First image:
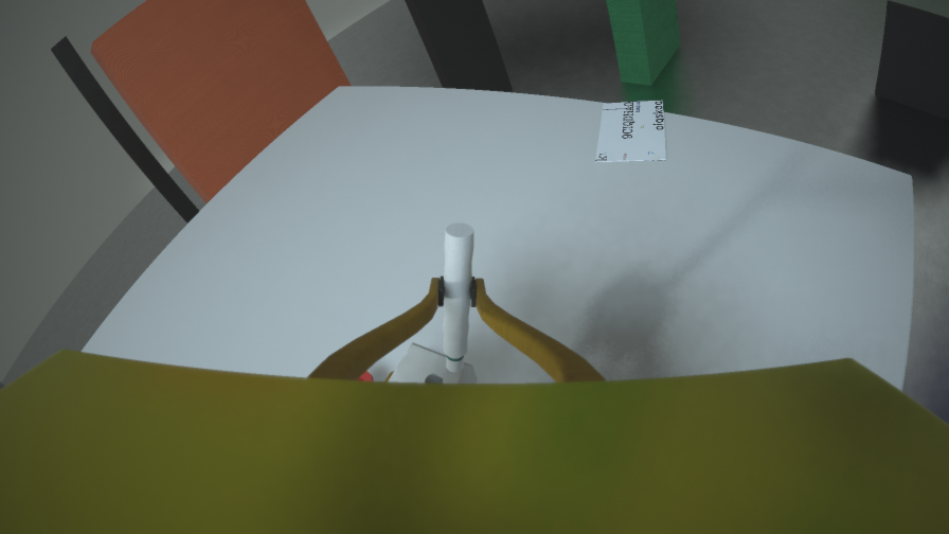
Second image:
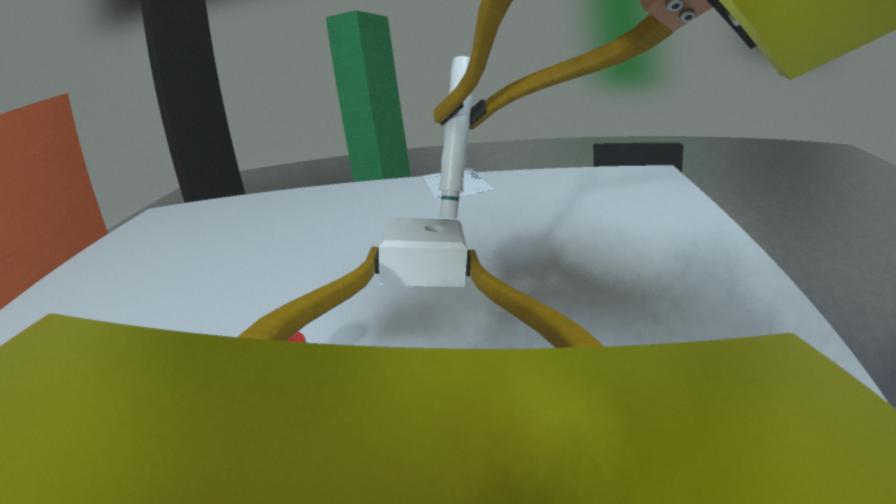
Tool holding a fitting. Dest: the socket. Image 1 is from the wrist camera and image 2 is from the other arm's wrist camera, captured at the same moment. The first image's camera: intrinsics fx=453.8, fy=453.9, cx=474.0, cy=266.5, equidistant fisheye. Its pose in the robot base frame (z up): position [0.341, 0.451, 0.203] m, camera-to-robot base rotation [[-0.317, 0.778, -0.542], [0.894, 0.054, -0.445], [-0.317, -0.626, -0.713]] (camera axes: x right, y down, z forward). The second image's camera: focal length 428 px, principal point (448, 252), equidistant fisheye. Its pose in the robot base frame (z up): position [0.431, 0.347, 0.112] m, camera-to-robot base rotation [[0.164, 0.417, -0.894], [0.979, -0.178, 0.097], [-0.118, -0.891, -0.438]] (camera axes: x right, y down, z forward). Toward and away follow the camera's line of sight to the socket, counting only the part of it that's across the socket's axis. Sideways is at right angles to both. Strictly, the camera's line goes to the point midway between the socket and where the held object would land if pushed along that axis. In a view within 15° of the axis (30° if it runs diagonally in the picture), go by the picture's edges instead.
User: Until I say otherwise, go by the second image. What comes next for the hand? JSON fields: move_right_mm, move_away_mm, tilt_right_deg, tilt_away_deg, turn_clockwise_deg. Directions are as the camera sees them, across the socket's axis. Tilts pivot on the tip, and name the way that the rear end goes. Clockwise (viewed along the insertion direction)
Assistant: {"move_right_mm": -4.9, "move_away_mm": -9.3, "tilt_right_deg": -3, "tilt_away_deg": -17, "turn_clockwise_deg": 0}
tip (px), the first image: (454, 366)
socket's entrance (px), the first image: (433, 381)
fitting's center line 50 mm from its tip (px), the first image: (458, 266)
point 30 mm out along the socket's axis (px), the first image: (415, 344)
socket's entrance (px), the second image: (434, 228)
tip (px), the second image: (448, 217)
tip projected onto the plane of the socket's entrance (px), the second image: (448, 221)
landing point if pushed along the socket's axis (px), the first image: (455, 367)
